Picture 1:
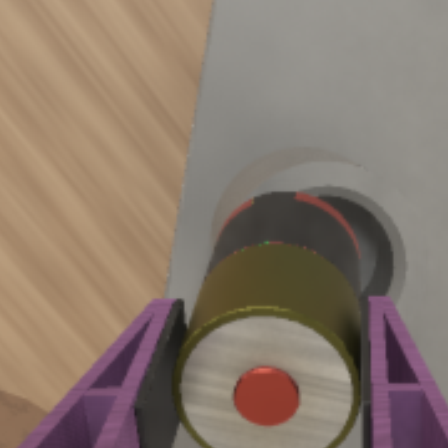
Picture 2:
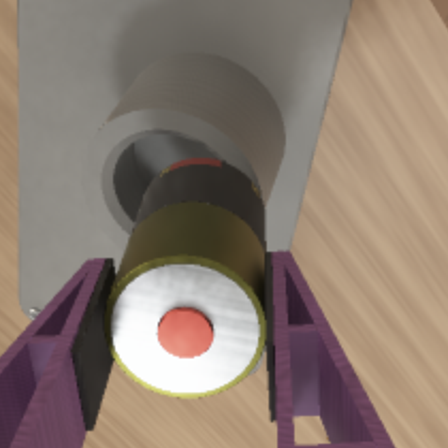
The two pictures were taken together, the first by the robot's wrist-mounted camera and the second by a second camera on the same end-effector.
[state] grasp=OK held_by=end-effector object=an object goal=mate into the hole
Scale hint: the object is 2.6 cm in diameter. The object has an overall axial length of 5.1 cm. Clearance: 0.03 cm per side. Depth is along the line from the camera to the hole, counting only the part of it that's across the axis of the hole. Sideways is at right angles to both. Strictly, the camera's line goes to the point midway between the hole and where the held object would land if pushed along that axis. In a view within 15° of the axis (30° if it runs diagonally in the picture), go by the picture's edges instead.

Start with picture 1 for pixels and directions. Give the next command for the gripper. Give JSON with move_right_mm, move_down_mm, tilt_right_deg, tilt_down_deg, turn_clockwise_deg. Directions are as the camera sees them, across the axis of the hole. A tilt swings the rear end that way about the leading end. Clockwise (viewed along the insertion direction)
{"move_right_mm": 7.6, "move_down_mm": 2.7, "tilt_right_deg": 11, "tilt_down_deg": -10, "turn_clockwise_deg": 0}
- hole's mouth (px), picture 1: (327, 268)
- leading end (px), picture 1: (288, 260)
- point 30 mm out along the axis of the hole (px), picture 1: (357, 306)
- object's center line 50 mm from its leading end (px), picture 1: (267, 394)
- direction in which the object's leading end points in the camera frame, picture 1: [-0.06, -0.49, 0.87]
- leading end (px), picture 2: (203, 217)
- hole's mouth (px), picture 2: (171, 196)
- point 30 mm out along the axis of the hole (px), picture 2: (129, 277)
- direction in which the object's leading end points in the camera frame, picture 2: [-0.06, -0.49, 0.87]
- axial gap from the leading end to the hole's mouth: 3.3 mm
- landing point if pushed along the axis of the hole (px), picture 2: (207, 209)
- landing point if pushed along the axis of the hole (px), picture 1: (285, 256)
